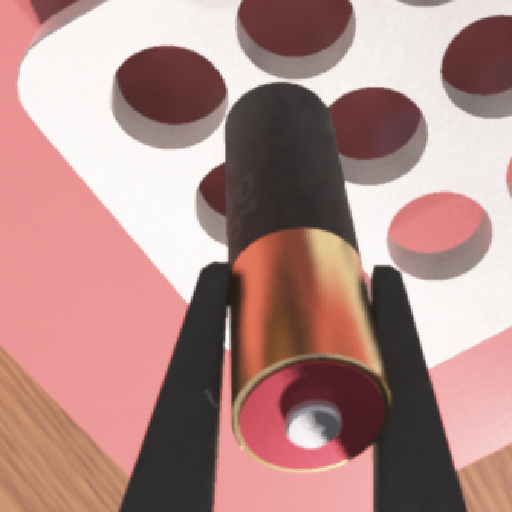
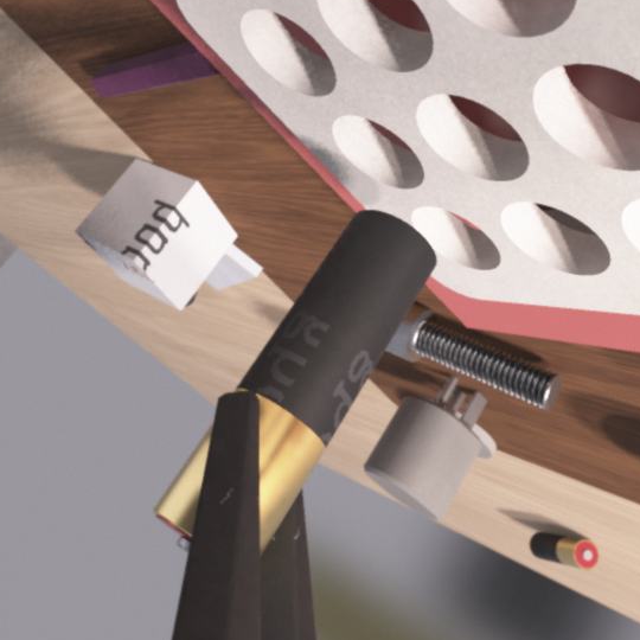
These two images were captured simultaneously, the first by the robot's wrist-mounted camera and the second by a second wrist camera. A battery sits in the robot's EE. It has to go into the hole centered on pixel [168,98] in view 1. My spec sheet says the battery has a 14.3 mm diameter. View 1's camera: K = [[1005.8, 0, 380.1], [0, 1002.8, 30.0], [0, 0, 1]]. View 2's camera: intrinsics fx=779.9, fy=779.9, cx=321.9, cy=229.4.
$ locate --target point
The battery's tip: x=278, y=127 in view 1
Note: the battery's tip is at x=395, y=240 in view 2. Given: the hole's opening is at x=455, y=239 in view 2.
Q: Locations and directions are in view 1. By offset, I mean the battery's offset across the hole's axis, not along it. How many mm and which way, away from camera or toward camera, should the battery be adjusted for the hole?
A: 3 mm away from the camera.
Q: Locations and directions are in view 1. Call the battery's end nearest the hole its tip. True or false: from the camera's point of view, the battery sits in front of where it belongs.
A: True
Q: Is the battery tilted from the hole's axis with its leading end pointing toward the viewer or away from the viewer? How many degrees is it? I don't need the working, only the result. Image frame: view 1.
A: toward, 1.9°
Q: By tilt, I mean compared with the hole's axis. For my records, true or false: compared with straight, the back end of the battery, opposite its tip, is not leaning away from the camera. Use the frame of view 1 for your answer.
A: False
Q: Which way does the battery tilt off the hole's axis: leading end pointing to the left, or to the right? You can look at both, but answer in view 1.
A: left
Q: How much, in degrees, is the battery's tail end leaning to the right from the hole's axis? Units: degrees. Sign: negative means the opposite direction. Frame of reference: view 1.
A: 3.6
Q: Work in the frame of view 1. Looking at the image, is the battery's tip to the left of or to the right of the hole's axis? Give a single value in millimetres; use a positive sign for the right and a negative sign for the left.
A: 15
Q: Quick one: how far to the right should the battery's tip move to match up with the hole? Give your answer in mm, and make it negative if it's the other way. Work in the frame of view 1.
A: -15
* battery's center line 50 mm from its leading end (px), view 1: x=312, y=418
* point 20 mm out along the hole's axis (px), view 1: x=153, y=172
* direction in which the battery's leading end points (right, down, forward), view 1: [-0.15, -0.43, 0.89]
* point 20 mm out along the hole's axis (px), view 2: x=395, y=335
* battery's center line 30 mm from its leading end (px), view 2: x=286, y=409
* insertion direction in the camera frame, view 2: [0.54, -0.77, 0.35]
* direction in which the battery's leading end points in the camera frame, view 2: [0.52, -0.75, 0.41]
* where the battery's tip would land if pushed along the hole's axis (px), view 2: x=433, y=181
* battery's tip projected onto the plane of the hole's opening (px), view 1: x=278, y=88
